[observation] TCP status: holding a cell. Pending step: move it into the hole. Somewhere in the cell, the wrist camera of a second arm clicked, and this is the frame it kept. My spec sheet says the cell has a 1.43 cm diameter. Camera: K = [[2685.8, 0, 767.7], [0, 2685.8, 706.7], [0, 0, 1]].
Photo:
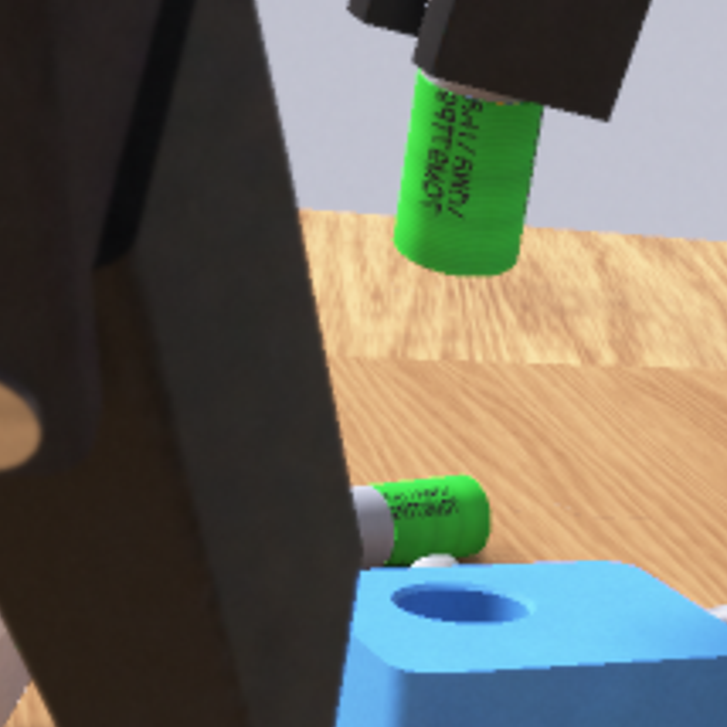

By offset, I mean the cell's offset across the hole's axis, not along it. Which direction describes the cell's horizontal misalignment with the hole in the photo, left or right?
Left
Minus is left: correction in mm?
3.5 mm
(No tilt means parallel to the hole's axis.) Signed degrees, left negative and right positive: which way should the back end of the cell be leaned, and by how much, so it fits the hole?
-5.1°
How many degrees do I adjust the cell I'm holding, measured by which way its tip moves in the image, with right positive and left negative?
5.1°
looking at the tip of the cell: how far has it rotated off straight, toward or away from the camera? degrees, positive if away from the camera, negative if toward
+15.4°
